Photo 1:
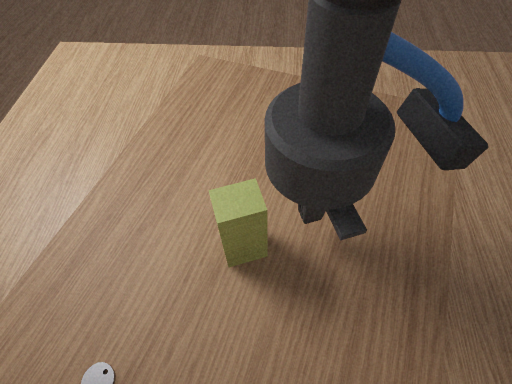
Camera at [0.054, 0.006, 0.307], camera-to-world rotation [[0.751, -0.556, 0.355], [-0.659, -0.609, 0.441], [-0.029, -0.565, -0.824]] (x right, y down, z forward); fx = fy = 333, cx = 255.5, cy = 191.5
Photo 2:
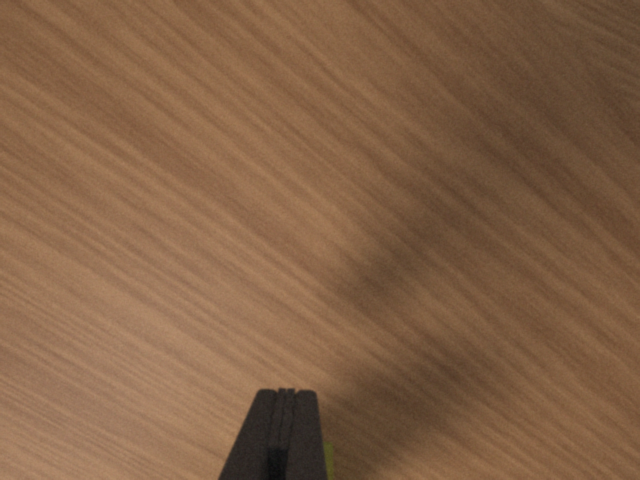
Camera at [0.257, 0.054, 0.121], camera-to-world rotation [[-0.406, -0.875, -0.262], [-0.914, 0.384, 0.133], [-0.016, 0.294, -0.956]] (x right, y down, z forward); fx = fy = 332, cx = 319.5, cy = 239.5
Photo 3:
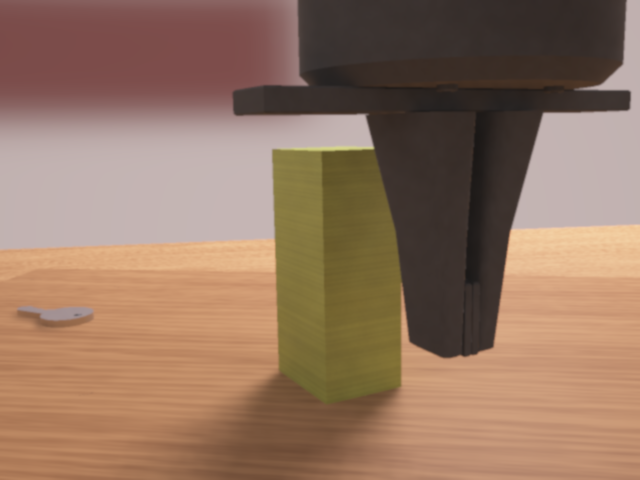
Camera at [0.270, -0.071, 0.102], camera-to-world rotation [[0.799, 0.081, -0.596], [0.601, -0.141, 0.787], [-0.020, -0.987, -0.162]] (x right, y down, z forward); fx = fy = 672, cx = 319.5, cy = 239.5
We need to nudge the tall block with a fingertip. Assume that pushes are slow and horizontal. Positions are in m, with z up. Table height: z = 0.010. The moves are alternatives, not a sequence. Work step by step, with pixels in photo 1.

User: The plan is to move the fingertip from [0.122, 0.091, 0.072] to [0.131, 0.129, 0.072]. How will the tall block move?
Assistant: Center of mass: [240, 226]
Path: [258, 248] to [235, 210]
The push is 0.062 m up, and the edge of the base is 0.016 m past the center of mass.
Tipping takes table friction over about 0.3, and most tables have more.
Answer: It starts to tip over.

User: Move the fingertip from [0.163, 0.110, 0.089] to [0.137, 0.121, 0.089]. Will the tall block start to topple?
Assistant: Center of mass: [240, 226]
Path: [280, 191] to [246, 201]
The push is 0.079 m up, and the edge of the base is 0.019 m past the center of mass.
Tipping takes table friction over about 0.2, and most tables have more.
Answer: Yes.
